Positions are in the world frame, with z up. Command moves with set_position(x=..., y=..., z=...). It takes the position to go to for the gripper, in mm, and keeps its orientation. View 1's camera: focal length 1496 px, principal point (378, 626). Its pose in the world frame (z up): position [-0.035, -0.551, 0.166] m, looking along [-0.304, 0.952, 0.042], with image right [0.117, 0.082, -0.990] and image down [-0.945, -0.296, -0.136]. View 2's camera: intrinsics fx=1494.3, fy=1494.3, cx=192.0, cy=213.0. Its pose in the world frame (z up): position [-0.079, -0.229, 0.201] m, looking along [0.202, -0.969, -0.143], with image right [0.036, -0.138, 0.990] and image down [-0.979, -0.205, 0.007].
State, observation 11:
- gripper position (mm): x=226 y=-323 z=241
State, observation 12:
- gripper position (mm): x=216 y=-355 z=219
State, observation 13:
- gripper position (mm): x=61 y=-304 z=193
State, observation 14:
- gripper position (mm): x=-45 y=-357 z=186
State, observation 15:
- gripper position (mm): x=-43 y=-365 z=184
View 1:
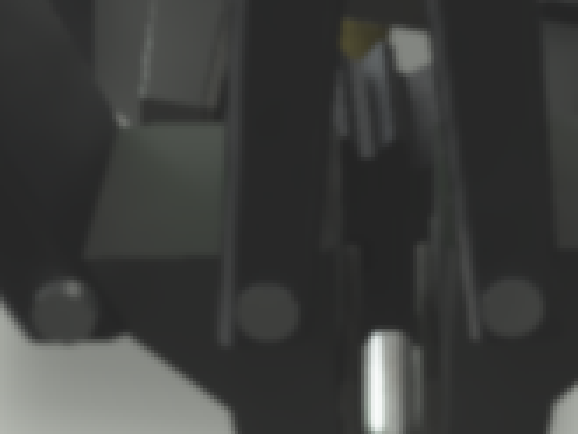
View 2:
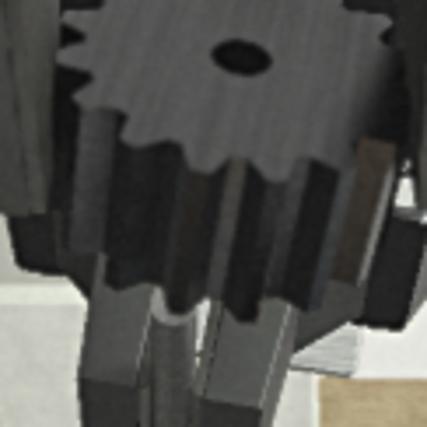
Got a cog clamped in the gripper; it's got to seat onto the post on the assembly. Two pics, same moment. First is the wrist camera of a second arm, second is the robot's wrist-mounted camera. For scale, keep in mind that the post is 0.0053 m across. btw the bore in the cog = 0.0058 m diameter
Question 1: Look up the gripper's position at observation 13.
x=61 y=-304 z=193
